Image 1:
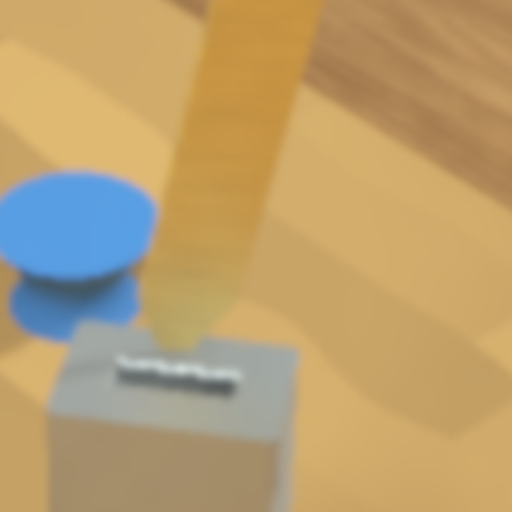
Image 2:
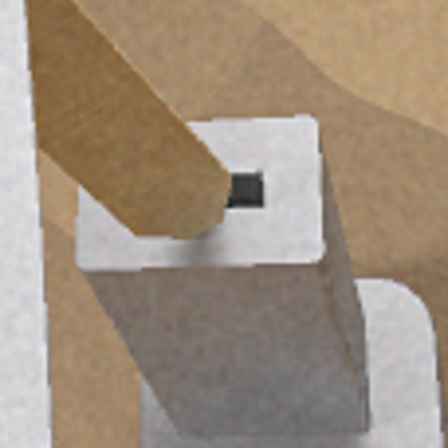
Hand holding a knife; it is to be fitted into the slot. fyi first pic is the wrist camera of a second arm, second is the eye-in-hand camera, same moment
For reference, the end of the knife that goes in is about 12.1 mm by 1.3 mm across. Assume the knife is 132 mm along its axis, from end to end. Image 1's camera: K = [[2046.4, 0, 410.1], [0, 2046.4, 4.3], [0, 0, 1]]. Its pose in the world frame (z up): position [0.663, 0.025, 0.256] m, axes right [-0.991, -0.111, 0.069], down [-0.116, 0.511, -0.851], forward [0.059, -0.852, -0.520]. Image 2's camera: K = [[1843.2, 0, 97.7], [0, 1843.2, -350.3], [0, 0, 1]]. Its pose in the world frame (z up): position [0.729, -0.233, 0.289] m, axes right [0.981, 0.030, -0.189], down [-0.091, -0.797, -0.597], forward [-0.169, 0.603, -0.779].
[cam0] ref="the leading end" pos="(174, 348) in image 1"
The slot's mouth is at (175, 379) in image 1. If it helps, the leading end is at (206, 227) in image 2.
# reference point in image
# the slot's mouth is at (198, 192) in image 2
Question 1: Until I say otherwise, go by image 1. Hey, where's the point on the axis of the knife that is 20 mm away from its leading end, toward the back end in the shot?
(208, 221)
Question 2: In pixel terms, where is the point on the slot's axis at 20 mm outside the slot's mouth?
(176, 245)
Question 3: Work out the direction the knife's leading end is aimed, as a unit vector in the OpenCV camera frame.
[-0.25, 0.82, 0.52]
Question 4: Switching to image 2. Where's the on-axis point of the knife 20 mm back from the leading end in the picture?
(142, 162)
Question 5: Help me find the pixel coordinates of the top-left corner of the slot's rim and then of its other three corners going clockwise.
(135, 179), (261, 173), (262, 205), (134, 210)
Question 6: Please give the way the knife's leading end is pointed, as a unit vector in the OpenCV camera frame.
[0.37, 0.56, 0.74]
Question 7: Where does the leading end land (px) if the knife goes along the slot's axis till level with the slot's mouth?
(207, 230)
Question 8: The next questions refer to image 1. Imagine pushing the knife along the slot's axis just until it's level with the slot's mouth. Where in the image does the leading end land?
(174, 353)
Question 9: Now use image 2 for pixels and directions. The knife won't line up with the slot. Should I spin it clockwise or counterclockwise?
Spin it 25° clockwise.
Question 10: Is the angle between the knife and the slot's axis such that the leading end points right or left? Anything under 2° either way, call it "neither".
Right
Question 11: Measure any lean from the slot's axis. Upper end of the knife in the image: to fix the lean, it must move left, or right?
right
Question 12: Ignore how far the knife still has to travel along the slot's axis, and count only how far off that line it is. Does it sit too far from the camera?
No.
